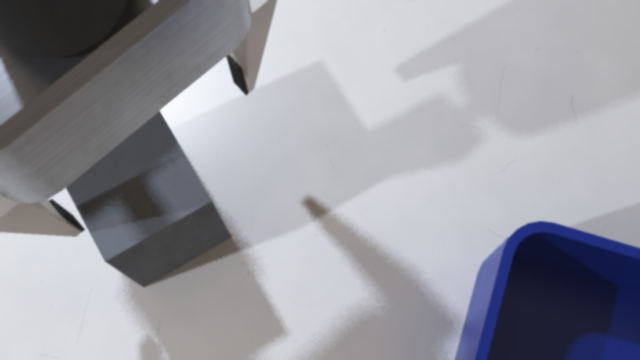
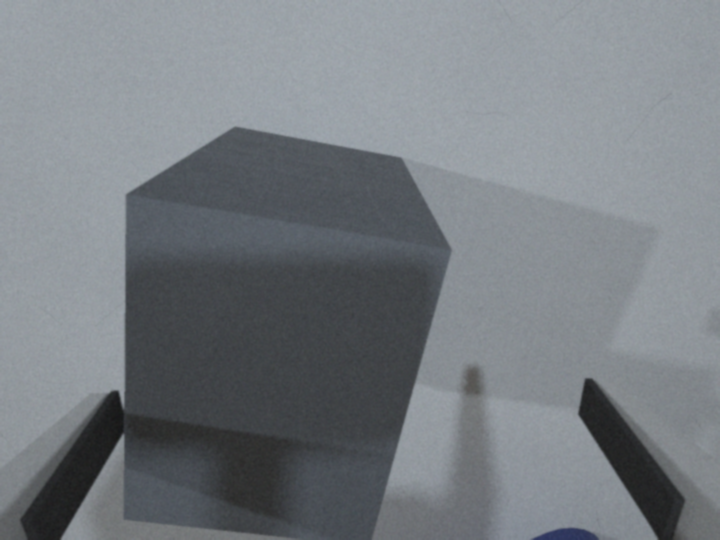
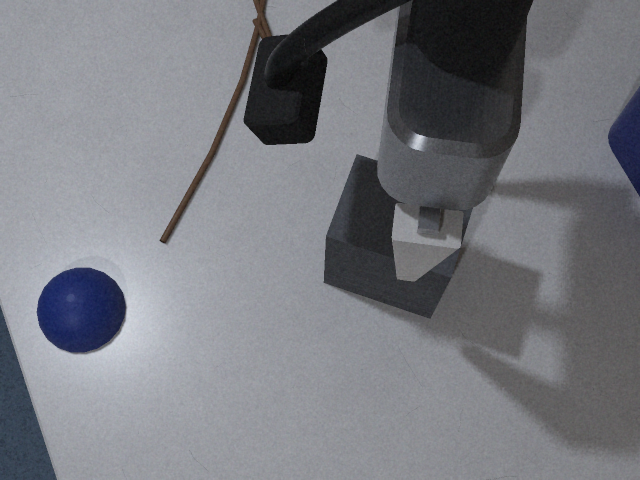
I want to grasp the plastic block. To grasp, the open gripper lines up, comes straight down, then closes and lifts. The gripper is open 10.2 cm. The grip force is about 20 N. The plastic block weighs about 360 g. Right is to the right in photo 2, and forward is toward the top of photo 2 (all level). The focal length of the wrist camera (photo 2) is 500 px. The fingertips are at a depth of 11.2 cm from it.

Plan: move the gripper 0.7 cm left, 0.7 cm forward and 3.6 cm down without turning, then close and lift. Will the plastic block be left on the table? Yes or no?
No

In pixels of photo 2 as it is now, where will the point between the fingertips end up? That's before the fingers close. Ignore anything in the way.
(327, 301)

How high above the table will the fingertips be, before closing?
4.7 cm

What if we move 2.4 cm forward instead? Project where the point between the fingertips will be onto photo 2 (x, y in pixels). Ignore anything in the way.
(353, 306)

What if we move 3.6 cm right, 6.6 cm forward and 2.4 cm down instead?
(516, 80)

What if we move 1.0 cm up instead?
(354, 432)

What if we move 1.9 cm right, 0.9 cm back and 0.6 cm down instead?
(432, 412)

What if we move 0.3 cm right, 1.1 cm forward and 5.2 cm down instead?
(360, 267)

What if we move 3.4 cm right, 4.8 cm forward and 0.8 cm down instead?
(520, 180)

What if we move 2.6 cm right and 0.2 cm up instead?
(471, 404)
